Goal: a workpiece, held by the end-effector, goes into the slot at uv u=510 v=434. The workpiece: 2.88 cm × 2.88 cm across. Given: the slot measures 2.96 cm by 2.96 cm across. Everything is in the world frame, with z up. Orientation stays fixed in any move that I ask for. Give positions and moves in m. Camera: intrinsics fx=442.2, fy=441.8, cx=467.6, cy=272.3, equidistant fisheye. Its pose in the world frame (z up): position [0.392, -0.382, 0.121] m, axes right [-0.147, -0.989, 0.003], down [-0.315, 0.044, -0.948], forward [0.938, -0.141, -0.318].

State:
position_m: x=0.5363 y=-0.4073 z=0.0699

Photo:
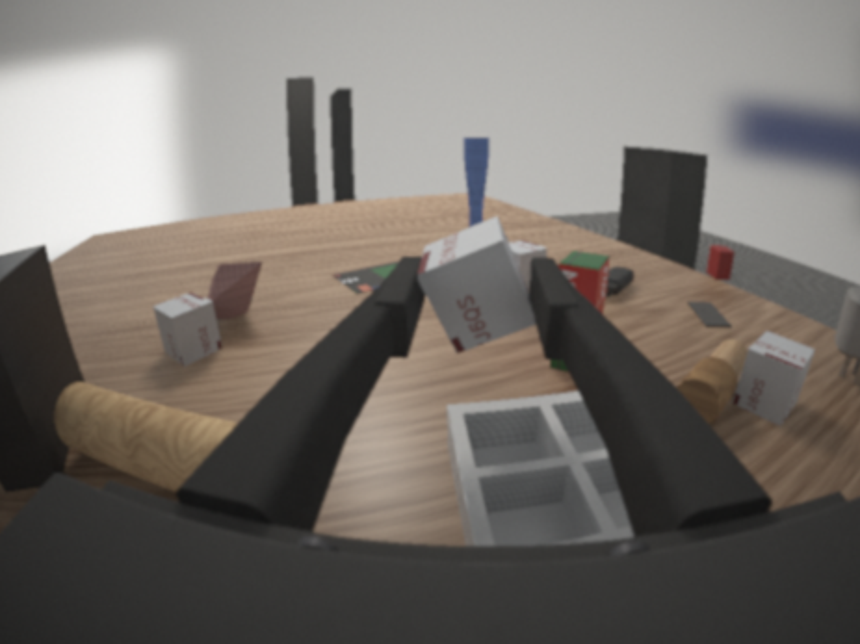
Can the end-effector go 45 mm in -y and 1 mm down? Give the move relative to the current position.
x=0.0000 y=-0.0450 z=-0.0010
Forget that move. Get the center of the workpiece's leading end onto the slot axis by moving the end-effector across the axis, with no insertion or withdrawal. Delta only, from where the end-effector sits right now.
x=-0.0247 y=-0.0017 z=0.0000
